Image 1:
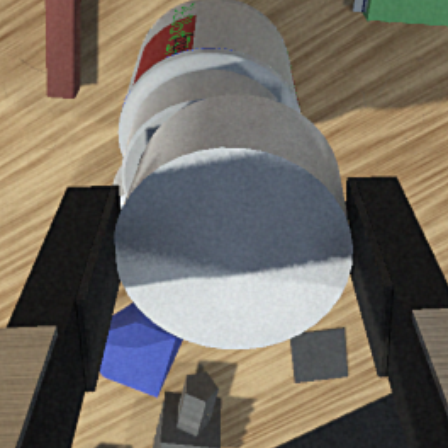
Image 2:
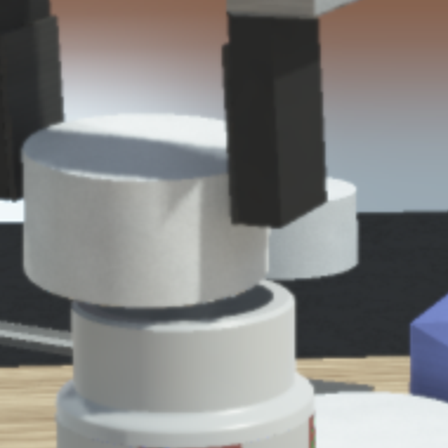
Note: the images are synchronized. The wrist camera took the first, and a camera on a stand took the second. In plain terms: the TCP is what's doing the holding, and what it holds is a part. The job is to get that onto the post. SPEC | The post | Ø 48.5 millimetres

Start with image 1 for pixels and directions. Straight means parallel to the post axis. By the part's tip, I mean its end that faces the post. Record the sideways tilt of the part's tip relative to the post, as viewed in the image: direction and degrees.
Right, 4.2°

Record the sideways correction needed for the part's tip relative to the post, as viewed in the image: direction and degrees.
Left, 4.2°

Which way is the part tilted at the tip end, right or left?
Right

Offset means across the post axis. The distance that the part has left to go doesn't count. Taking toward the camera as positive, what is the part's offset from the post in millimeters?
2 mm

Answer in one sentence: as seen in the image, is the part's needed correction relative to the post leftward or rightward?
Its needed correction is leftward.

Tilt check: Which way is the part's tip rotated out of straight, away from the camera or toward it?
The tip is rotated 3.7° away from the camera.
